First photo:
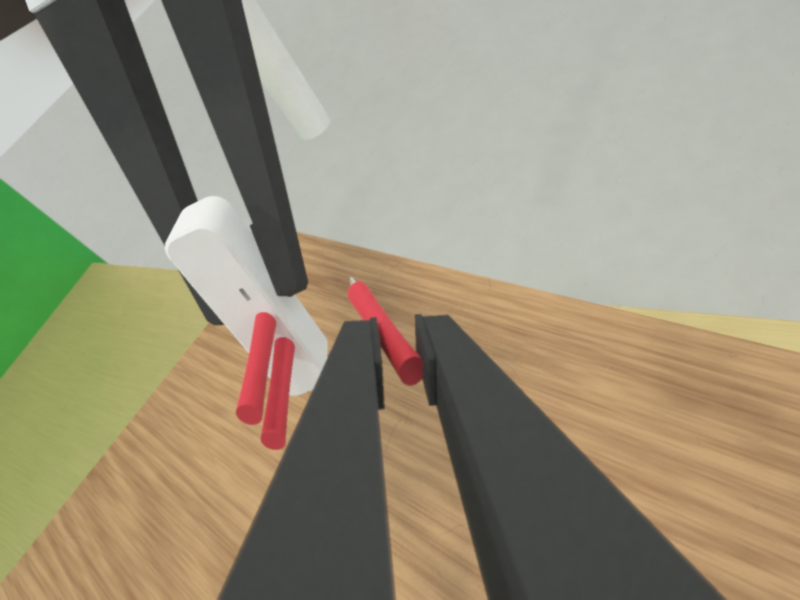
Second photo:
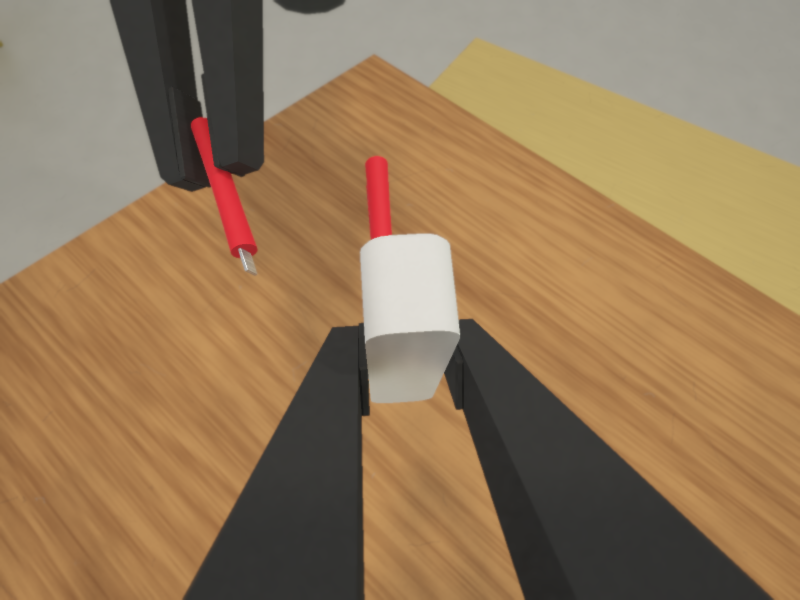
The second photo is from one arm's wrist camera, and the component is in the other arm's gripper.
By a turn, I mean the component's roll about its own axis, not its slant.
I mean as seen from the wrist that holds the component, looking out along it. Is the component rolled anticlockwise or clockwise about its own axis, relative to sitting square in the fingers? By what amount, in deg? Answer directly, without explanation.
Anticlockwise, 5°
